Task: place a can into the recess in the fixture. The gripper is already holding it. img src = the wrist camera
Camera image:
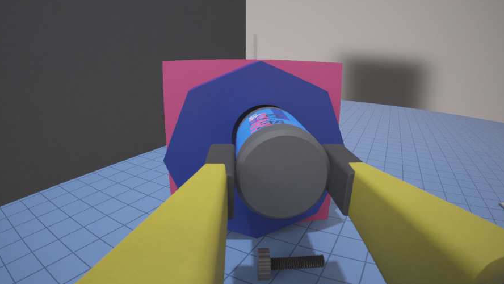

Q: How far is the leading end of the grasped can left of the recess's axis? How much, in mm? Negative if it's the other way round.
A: -1.9
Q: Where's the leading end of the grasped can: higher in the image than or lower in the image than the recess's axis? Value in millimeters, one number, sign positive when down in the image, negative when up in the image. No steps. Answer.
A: 0.1
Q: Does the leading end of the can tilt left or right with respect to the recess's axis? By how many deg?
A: right, 4.4°
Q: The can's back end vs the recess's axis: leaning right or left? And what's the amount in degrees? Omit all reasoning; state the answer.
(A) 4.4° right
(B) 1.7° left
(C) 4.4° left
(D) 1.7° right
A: C
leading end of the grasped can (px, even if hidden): [268, 139]
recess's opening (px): [264, 137]
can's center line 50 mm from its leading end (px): [280, 169]
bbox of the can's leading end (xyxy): [239, 110, 297, 166]
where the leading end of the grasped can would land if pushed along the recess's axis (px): [267, 137]
